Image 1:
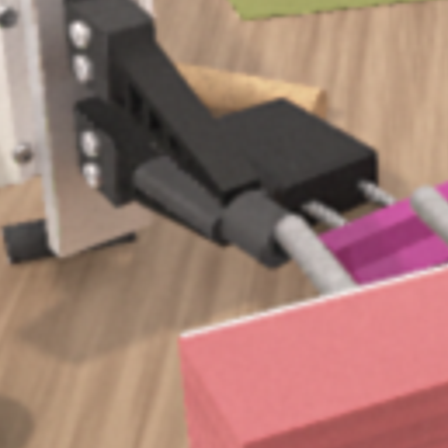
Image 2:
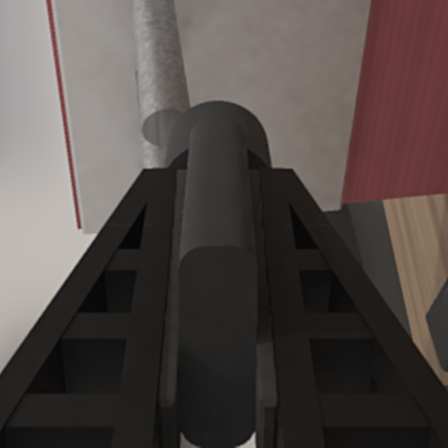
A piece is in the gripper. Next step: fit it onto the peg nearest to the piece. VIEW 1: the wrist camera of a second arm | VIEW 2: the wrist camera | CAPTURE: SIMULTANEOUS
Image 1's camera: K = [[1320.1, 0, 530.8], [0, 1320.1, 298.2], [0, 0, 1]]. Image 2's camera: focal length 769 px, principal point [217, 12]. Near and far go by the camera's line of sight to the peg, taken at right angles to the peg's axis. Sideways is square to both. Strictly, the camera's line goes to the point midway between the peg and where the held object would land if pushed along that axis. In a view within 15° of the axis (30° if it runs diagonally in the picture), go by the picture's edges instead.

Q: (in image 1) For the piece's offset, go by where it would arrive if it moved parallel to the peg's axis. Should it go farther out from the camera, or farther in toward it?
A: Farther in toward the camera, 4.6 mm.

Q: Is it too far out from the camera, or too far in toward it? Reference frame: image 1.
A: Too far out from the camera, 4.6 mm.

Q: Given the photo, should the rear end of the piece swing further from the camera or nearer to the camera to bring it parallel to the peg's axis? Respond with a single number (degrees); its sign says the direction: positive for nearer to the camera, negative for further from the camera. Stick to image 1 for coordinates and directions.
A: -18

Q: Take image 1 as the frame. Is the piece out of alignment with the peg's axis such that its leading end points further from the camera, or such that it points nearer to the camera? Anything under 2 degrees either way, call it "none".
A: Further
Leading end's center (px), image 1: [284, 244]
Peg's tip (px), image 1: [290, 229]
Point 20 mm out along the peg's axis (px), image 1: [251, 182]
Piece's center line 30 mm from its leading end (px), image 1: [179, 174]
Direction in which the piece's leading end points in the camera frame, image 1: [0.77, 0.49, -0.40]
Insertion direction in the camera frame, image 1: [0.51, 0.51, -0.69]
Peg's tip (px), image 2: [167, 128]
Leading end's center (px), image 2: [217, 147]
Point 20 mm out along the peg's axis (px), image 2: [184, 276]
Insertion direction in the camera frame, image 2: [-0.13, -0.57, 0.81]
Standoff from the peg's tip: 3.6 mm
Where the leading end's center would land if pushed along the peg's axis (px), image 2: [213, 124]
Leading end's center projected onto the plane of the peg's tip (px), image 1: [291, 253]

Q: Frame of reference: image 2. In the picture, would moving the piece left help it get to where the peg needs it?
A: Yes

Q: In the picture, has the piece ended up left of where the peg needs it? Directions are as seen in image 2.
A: No
